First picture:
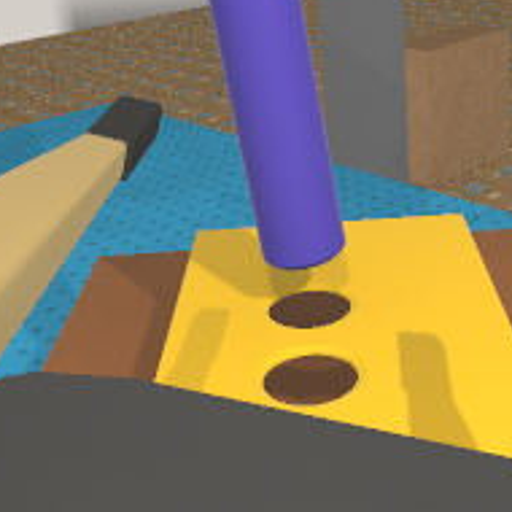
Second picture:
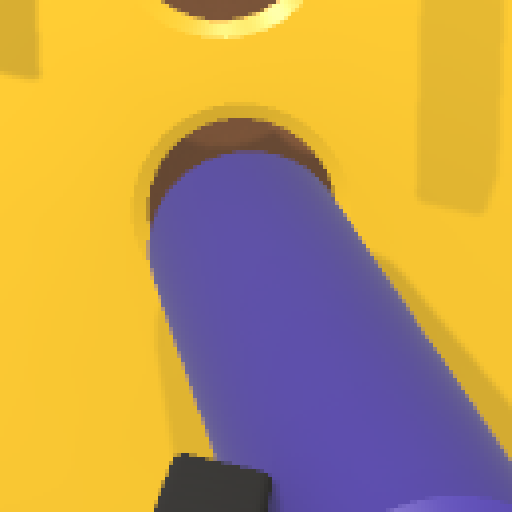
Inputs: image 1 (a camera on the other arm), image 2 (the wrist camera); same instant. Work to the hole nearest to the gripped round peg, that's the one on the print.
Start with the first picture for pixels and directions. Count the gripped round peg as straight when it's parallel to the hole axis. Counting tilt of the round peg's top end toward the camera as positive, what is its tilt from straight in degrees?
-3°
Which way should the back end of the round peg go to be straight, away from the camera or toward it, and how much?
Toward the camera, 3 degrees.
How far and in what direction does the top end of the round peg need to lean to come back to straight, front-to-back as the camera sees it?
3° toward the camera
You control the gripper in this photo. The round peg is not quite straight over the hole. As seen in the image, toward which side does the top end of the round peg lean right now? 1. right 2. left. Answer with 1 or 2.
2
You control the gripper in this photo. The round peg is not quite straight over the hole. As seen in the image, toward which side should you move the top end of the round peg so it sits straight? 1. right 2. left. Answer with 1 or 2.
1
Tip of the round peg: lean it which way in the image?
Left
